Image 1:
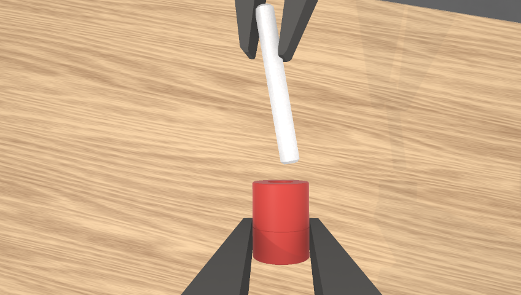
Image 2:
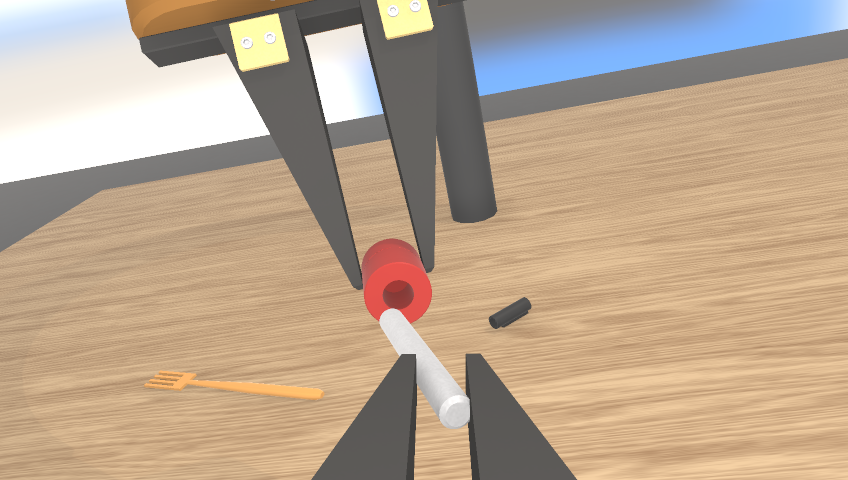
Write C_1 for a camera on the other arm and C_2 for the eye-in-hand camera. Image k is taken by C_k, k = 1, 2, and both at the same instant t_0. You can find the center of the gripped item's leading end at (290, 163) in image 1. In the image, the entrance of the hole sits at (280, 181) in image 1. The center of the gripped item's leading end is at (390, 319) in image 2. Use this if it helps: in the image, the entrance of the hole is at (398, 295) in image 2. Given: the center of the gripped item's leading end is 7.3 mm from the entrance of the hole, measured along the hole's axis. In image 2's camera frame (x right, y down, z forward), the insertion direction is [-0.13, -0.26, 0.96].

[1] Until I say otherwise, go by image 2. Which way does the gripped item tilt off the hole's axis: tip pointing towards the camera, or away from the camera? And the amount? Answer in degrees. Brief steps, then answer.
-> Tip at (390, 319)
50 mm back along its center line: (437, 384)
If it were straight, that would be at (406, 401)
The difference has a component of 7.8 px towards the camera
At about 3.7 px/mm, that's 7.8 / 3.7 = 2.1 mm
Its tail end leans asin(2.1 / 50) = 2° that way, so its tip points away from the camera
=> Away, 2 deg
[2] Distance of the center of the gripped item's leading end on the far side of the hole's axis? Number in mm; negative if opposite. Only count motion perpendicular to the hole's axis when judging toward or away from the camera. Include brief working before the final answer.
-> Image 2: tip at (390, 319), hole at (398, 295)
Image 1: tip at (290, 163), hole at (280, 181)
Let g be the gap along the axis, d the offset away from image 2's camera, and s the offset to the right in image 2
s ≈ -4.1 mm
In image 2 it looks 7.0 mm out along the axis: 0.36 g + 0.93 d + 0.03 s = 7.0
In image 1 it looks 7.7 mm out along the axis: 1.0 g + 0.08 d = 7.7
Solving: g = 7.3 mm, d = 4.8 mm
=> 4.8
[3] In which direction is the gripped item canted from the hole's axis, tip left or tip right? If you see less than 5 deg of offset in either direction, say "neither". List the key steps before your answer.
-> Tip at (390, 319)
50 mm back along its center line: (437, 384)
If it were straight, that would be at (406, 401)
The difference has a component of 33.4 px right
At about 4.18 px/mm, that's 33.4 / 4.18 = 8.0 mm
Its tail end leans asin(8.0 / 50) = 9° that way, so its tip points left
=> Left
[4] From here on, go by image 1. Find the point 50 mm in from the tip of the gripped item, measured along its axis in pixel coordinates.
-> (270, 43)
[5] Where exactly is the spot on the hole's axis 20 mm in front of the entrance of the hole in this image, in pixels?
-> (280, 131)
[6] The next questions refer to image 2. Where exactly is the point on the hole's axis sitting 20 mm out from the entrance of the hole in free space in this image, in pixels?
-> (404, 318)
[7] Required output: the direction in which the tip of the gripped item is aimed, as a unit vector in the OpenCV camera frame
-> [-0.28, -0.19, 0.94]
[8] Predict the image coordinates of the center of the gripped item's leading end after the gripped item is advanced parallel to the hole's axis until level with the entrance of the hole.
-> (389, 310)
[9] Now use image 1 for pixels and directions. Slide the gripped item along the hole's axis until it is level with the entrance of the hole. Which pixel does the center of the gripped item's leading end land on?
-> (290, 180)
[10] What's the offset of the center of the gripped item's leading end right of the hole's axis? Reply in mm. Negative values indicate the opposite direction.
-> 4.1
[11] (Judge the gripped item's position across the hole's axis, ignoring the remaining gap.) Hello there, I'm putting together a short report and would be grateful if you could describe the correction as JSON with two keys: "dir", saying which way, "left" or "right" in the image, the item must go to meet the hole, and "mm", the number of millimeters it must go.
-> {"dir": "left", "mm": 4.1}
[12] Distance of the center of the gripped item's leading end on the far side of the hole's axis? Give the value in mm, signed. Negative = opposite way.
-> 4.7
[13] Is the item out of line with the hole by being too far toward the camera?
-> No
